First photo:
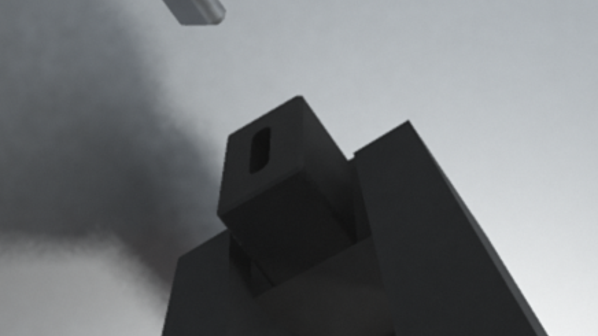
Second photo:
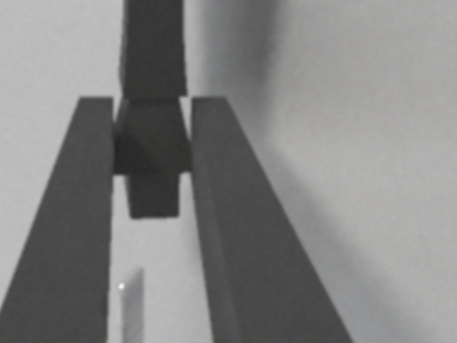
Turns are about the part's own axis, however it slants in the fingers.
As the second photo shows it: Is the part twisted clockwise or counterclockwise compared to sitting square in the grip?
counterclockwise
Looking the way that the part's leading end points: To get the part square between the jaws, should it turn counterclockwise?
no
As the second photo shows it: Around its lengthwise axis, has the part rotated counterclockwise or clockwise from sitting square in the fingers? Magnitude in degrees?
counterclockwise, 4.2°
